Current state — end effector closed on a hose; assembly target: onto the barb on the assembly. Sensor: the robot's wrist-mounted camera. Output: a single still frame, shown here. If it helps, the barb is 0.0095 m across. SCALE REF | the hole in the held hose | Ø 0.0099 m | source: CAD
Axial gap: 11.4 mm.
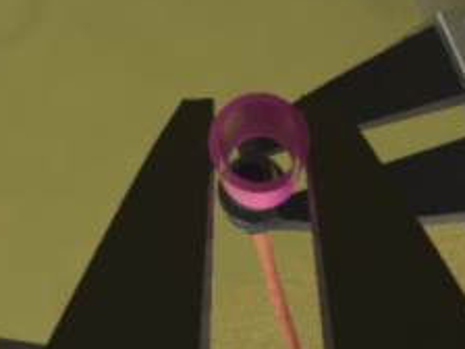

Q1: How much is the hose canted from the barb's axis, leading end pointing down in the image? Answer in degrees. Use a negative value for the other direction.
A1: 0
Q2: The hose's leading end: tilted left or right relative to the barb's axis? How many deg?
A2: 0 degrees
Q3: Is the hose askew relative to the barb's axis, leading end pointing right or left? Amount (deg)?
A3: 0 degrees
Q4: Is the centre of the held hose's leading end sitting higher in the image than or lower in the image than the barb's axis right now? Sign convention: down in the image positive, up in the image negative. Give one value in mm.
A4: -0.1
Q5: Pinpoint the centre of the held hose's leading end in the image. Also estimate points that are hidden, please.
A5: [260, 167]
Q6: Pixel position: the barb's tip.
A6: [251, 176]
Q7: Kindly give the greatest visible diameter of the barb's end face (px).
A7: 44 px
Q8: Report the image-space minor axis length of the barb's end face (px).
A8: 43 px
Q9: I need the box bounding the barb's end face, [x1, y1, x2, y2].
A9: [229, 154, 273, 199]
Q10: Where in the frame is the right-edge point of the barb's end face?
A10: [273, 176]
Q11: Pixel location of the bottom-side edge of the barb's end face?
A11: [251, 199]
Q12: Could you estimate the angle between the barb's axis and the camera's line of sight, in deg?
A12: 6 degrees
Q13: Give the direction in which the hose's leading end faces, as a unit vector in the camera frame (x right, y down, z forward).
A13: [0.03, 0.29, 0.96]
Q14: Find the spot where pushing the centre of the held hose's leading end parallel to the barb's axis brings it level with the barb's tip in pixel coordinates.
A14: [260, 175]
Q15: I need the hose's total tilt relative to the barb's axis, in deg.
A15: 0 degrees
